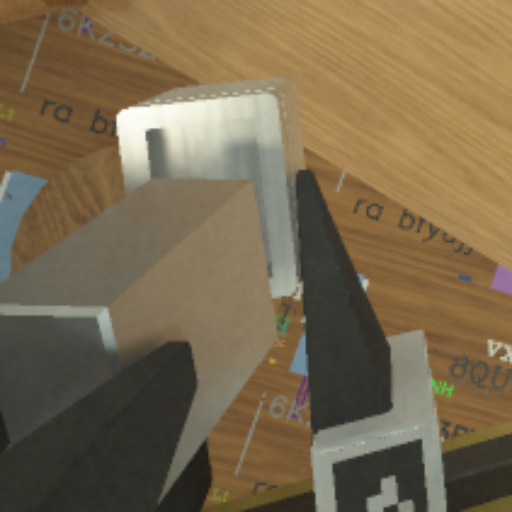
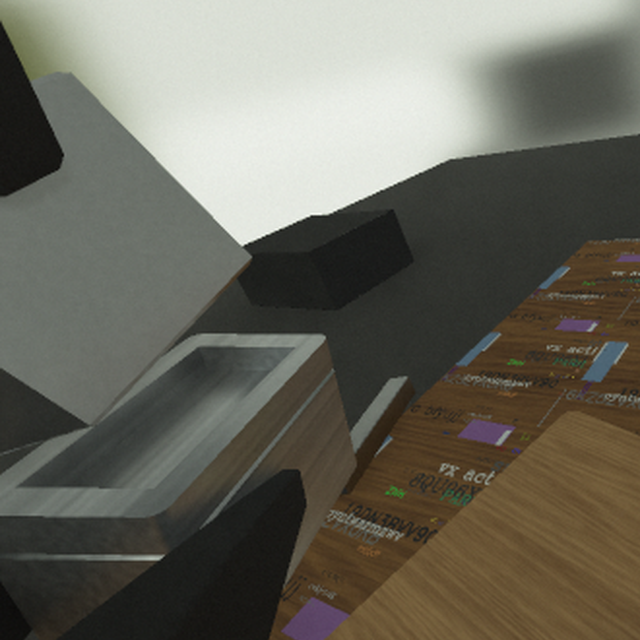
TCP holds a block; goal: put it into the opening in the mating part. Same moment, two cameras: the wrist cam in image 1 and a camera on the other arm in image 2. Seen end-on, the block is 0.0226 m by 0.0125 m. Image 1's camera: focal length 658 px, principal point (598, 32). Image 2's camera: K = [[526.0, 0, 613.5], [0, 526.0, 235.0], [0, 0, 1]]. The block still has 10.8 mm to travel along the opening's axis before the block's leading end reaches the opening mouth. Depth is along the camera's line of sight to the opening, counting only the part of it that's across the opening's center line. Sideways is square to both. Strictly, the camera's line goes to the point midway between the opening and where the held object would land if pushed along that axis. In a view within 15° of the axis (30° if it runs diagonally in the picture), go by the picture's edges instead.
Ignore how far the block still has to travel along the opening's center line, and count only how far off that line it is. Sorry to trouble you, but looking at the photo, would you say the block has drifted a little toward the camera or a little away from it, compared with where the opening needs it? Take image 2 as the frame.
toward

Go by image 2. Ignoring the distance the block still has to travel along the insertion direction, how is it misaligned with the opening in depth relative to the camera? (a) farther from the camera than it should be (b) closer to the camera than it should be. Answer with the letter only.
b

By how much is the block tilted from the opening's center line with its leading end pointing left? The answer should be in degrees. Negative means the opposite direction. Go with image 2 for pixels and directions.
-23

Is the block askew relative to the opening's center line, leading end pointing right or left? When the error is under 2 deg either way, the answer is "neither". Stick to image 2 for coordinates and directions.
right

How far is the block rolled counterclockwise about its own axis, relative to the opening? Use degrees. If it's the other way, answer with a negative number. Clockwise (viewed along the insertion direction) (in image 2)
-2
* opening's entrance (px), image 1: (210, 205)
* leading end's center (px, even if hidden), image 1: (219, 257)
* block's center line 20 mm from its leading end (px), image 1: (96, 381)
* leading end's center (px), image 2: (144, 346)
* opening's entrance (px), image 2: (180, 404)
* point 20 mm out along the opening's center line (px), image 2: (118, 246)
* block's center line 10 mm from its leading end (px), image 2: (51, 274)
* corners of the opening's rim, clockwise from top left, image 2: (15, 487), (198, 346), (295, 347), (153, 488)
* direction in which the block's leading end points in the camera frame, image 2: [0.38, 0.77, 0.52]
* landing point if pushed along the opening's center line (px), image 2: (177, 429)
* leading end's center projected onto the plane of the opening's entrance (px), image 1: (237, 229)

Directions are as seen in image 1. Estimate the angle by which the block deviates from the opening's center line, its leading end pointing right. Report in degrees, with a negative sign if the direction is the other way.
21

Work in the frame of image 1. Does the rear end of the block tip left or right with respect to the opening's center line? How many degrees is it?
left, 21 deg
